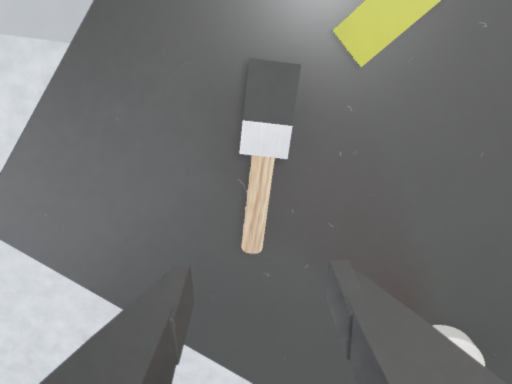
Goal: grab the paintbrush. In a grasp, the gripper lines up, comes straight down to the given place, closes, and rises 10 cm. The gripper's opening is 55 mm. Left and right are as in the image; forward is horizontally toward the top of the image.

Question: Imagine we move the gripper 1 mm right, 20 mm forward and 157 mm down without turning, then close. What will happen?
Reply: It's held firmly, and lifts cleanly.

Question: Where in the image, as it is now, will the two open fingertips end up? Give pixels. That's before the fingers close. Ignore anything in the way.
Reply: (223, 151) and (292, 149)

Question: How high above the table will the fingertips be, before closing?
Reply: 7 mm
